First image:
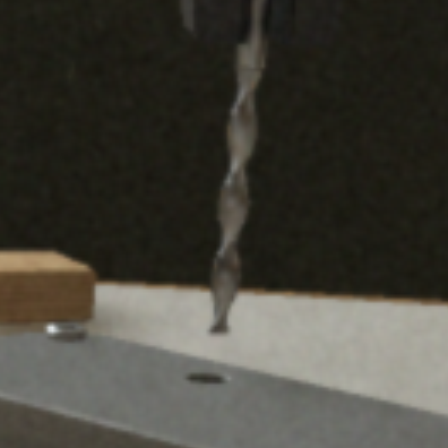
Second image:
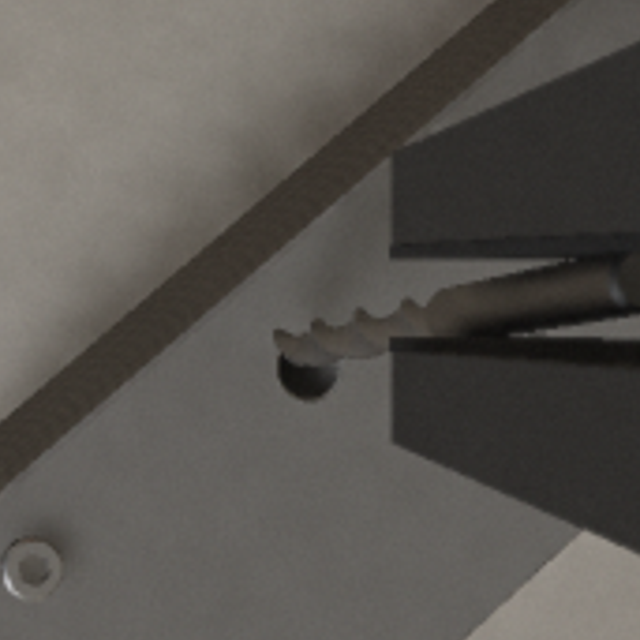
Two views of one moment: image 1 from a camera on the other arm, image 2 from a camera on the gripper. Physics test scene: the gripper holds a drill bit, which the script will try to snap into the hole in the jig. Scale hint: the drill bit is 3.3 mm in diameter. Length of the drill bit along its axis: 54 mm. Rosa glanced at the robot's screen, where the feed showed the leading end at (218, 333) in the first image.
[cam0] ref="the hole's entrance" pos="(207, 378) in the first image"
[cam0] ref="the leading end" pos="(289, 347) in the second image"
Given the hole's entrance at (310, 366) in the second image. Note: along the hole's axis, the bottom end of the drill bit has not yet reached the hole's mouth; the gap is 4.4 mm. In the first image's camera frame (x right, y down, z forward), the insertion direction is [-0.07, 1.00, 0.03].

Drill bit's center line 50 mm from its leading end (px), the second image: (605, 286)
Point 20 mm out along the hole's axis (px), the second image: (423, 366)
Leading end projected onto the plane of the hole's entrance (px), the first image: (216, 372)
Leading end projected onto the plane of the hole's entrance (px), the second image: (268, 347)
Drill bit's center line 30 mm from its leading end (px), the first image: (249, 67)
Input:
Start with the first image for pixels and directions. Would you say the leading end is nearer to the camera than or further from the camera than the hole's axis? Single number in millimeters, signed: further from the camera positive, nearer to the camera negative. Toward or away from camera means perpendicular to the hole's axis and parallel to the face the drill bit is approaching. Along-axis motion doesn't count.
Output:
3.4
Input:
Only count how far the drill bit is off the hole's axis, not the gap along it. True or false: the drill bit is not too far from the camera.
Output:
False
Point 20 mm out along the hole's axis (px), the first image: (219, 198)
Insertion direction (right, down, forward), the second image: [-0.21, 0.03, 0.98]
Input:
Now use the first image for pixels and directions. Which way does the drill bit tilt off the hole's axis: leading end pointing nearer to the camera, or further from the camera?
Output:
Nearer
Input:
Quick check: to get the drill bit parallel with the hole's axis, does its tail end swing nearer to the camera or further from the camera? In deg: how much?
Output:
Nearer, 3°
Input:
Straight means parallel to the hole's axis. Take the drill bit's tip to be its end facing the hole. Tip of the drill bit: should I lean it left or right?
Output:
Right.
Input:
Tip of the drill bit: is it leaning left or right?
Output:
Left.
